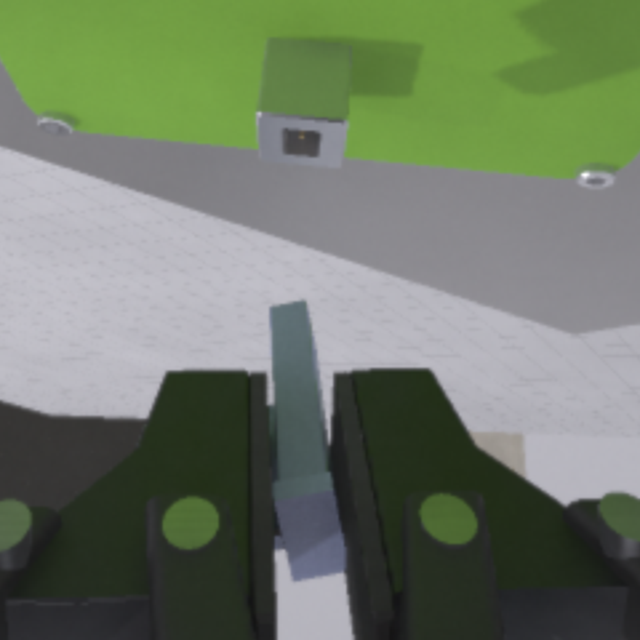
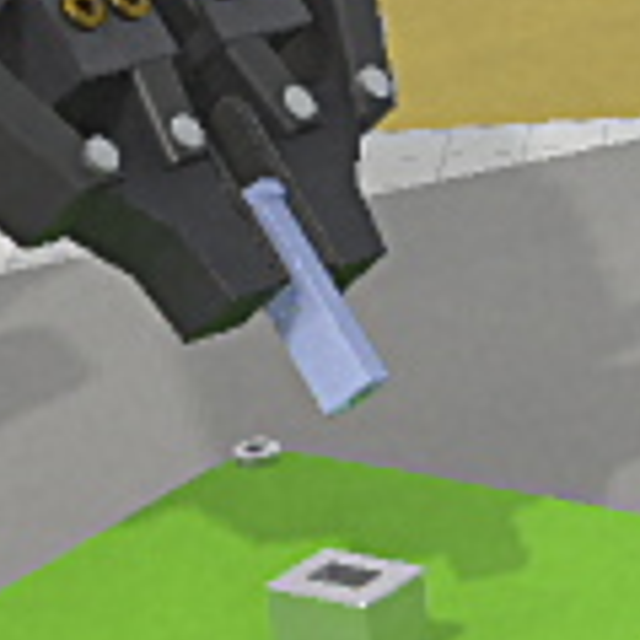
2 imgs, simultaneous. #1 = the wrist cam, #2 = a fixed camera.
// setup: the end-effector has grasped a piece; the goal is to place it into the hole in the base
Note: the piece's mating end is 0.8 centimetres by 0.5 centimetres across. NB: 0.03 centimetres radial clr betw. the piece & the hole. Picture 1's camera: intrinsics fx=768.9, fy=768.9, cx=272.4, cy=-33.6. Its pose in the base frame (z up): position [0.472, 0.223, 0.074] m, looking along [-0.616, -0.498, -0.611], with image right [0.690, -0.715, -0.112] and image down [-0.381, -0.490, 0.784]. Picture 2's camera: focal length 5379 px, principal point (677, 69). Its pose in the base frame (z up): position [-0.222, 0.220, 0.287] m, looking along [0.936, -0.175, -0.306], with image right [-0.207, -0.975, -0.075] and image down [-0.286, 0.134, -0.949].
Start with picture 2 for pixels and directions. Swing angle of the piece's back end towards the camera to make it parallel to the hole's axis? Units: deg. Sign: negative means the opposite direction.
34
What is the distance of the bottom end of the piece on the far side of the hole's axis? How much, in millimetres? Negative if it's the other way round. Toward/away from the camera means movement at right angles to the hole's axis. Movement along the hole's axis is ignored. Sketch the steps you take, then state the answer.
Picture 2: leading end at (358, 398), hole at (344, 575)
Picture 1: leading end at (292, 328), hole at (301, 143)
Let g be the gap along the axis, d the offset away from picture 2's camera, and s the offset to the right in picture 2
s ≈ 4.0 mm
In picture 2 it looks 21.4 mm out along the axis: 0.92 g + 0.39 d = 21.4
In picture 1 it looks 1.3 mm across the axis (right is positive): 0.76 d + 0.65 s = 1.3
Solving: g = 24.0 mm, d = -1.7 mm
Answer: -1.7
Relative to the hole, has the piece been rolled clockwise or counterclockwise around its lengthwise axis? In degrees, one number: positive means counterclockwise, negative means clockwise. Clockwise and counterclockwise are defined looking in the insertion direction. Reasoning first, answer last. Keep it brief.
Across its leading end, its midline runs from (336, 415) to (381, 380)
Matched to the hole, that would run from (339, 414) to (377, 381)
So it's rolled about 11° counterclockwise
Answer: 11
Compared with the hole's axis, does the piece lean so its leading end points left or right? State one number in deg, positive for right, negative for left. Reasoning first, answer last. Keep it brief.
Leading end at (358, 398)
10 mm back along its center line: (317, 329)
If it were straight, that would be at (351, 322)
The difference has a component of 33.8 px left
At about 8.15 px/mm, that's 33.8 / 8.15 = 4.1 mm
Its back end leans asin(4.1 / 10) = 24° that way, so its leading end points right
Answer: 24
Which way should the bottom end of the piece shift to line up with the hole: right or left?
left
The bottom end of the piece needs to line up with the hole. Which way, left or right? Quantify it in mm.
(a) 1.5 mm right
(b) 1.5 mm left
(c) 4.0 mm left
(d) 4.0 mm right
c
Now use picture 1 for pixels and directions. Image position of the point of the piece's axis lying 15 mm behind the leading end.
(301, 418)
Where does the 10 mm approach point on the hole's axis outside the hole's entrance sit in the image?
(294, 210)
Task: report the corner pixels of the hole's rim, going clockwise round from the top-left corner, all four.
(281, 127), (321, 131), (319, 157), (281, 154)
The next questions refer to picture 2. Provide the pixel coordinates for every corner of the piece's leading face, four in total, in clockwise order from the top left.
(325, 417), (371, 382), (391, 378), (346, 413)
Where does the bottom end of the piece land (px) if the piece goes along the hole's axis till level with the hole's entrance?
(376, 577)
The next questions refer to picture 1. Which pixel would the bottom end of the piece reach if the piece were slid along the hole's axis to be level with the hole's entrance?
(308, 156)
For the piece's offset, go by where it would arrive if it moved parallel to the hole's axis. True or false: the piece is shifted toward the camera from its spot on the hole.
False
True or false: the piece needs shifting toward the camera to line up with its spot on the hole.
True
